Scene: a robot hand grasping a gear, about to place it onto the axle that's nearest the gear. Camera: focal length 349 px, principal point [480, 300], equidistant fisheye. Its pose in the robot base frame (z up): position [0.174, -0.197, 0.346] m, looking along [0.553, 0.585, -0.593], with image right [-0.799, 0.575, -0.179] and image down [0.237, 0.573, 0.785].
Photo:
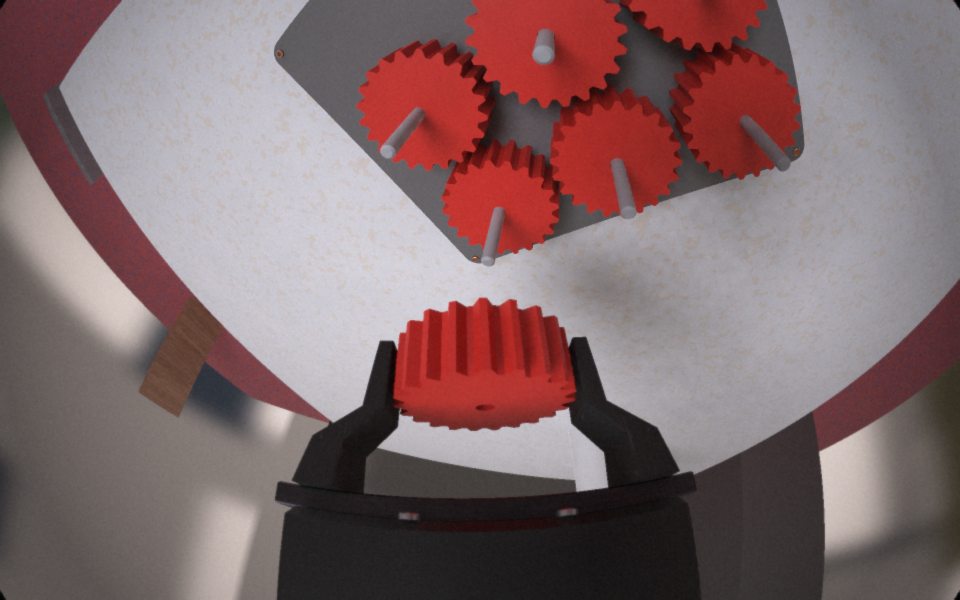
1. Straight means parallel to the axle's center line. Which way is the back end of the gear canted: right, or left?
It's canted right.
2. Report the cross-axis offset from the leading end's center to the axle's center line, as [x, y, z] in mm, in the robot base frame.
[3.9, -2.1, 0.0]
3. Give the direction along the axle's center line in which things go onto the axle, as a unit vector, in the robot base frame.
[0.00, 0.00, -1.00]
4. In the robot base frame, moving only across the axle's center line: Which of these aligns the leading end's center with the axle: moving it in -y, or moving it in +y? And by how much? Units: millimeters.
-y, 2.1 mm
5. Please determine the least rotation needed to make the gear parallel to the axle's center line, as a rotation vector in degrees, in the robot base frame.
[8, 10, 0]
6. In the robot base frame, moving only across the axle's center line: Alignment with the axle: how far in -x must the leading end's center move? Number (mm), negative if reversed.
-3.9
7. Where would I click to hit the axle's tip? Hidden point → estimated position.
[487, 263]
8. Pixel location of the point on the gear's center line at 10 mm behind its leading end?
[483, 377]
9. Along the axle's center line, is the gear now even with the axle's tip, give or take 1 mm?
no
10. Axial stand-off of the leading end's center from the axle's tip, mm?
35.4 mm
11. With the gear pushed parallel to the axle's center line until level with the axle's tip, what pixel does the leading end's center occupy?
[499, 263]
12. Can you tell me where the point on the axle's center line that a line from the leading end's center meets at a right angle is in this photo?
[468, 346]
